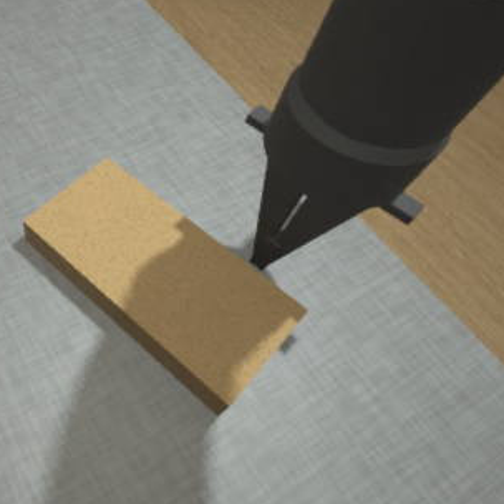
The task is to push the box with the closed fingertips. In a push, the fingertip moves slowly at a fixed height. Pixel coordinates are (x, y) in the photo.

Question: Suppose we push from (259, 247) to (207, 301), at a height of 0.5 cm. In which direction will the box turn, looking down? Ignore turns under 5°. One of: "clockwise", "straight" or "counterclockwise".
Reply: clockwise
